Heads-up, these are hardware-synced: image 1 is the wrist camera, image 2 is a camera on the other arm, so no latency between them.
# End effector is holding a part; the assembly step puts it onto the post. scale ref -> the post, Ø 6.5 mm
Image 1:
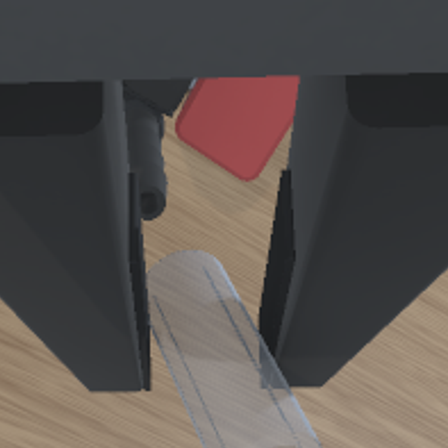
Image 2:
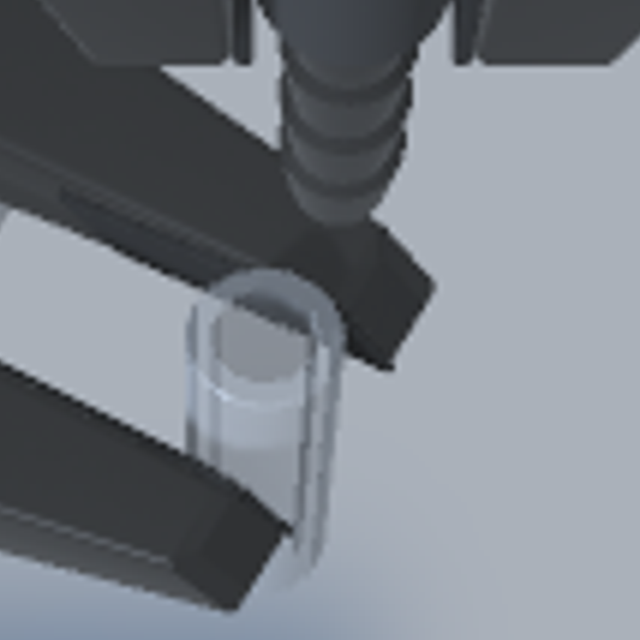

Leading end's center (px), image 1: [182, 288]
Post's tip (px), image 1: [147, 203]
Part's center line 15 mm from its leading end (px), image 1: [223, 371]
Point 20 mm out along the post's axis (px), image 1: [157, 278]
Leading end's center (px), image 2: [265, 335]
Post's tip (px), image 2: [339, 179]
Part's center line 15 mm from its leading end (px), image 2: [260, 441]
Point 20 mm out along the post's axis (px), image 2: [331, 293]
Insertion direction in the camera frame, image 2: [-0.02, -0.24, -0.97]
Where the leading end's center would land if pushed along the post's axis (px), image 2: [262, 184]
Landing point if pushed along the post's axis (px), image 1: [163, 178]
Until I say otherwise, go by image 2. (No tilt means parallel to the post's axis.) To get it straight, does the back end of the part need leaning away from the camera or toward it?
Away from the camera
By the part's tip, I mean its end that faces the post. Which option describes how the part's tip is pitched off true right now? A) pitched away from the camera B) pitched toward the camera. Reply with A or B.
A
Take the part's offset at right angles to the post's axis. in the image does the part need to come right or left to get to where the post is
right
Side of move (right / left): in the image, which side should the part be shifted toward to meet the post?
Right
